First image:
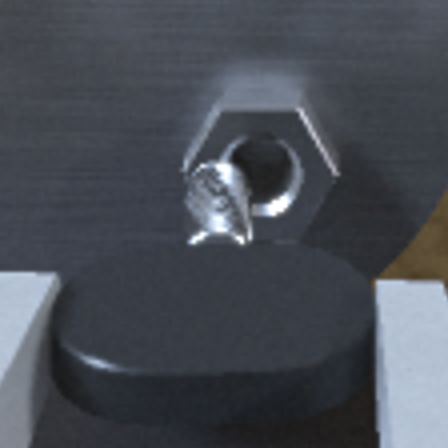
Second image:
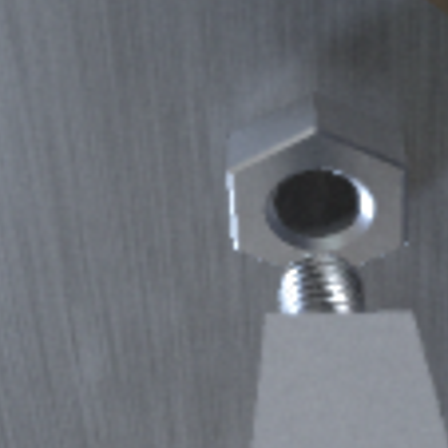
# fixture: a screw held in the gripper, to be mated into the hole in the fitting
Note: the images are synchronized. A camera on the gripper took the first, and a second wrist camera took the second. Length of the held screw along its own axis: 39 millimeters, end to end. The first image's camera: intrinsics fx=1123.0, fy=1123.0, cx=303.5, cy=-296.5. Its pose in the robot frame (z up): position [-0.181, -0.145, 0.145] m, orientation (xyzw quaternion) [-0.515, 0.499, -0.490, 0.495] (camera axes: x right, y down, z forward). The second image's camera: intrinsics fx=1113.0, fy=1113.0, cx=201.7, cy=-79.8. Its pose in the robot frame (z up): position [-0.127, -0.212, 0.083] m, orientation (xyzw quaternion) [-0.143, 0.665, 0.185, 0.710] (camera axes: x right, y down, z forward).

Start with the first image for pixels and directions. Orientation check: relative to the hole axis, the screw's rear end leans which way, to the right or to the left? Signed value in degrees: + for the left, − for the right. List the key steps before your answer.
Leading end at [218, 191]
30 mm back along its center line: [214, 338]
If it were straight, that would be at [188, 338]
The difference has a component of 26.3 px to the right
At about 10.58 px/mm, that's 26.3 / 10.58 = 2.5 mm
Its rear end leans asin(2.5 / 30) = 5° that way, so its leading end points to the left
Final answer: -5
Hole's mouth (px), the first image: [259, 174]
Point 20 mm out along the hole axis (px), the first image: [248, 258]
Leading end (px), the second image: [320, 284]
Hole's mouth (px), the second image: [318, 210]
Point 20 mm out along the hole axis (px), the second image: [329, 377]
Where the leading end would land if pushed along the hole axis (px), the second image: [318, 247]
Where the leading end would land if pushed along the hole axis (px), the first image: [222, 173]
